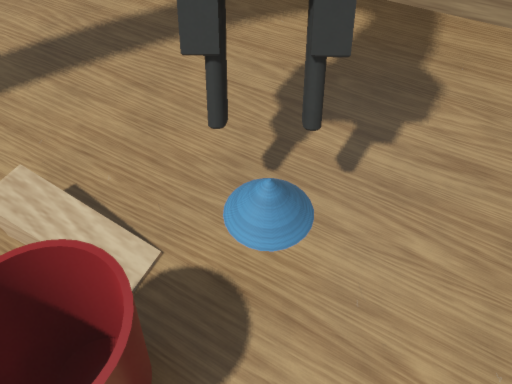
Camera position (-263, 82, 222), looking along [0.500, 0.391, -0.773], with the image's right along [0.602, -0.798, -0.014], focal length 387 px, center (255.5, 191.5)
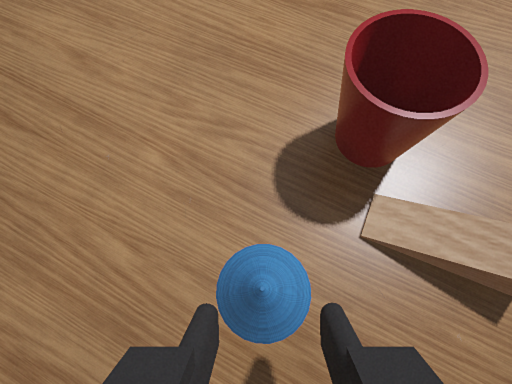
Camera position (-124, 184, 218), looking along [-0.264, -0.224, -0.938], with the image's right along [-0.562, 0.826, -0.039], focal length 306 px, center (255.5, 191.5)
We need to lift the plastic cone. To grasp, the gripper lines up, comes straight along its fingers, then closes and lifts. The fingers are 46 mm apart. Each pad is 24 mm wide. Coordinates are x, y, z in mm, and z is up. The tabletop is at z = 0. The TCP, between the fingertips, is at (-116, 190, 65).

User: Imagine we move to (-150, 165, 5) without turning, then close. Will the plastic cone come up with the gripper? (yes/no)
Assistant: no

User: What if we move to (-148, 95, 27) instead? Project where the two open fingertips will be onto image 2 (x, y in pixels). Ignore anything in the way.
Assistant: (144, 193) and (212, 192)

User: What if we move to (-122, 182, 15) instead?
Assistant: (228, 304) and (302, 304)
